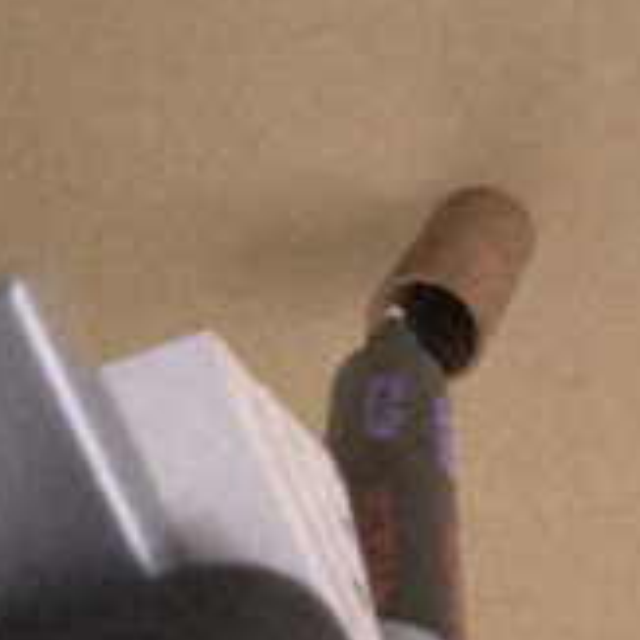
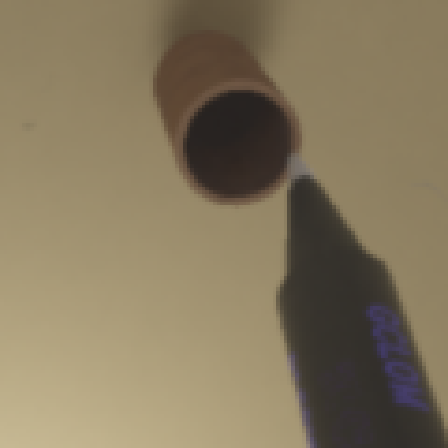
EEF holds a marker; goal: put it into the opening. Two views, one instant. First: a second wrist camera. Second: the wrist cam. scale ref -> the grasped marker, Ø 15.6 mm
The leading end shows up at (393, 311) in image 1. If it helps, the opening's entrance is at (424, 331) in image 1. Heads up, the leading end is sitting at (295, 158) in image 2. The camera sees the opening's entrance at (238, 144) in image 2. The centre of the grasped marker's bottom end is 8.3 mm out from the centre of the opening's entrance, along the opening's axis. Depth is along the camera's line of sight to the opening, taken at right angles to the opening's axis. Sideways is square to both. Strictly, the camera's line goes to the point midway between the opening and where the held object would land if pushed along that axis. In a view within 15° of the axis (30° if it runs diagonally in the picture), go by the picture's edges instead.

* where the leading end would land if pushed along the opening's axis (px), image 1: (407, 290)
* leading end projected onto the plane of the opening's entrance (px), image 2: (285, 144)
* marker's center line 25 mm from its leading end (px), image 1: (391, 370)
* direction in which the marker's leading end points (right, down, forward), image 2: [-0.04, -0.67, 0.74]

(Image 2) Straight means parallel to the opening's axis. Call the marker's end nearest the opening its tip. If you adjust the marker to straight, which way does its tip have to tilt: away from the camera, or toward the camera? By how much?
Away from the camera, 13 degrees

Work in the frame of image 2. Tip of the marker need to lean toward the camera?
No
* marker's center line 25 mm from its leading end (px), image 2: (323, 254)
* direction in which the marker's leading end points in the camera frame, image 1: [-0.05, -0.45, 0.89]
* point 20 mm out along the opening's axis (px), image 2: (258, 180)

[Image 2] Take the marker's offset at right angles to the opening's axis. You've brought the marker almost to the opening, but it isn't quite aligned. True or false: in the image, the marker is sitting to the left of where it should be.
False

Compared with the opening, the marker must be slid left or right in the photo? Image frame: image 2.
Left
